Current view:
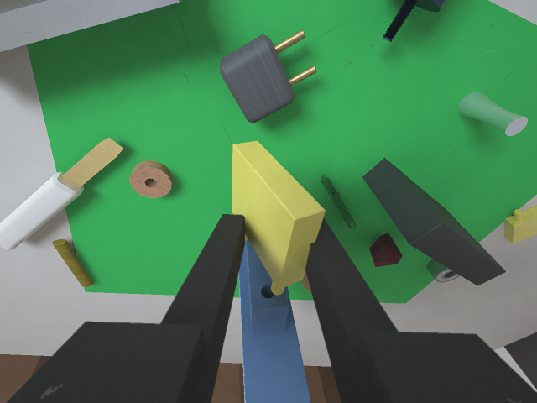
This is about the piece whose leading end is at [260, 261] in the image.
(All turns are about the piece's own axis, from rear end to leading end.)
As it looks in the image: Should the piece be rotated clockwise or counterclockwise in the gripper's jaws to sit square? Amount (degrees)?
Clockwise, 29 deg
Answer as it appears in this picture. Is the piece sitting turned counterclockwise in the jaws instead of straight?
Yes
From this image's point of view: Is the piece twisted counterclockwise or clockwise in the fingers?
Counterclockwise
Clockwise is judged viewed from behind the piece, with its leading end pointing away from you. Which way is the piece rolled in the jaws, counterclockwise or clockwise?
Counterclockwise
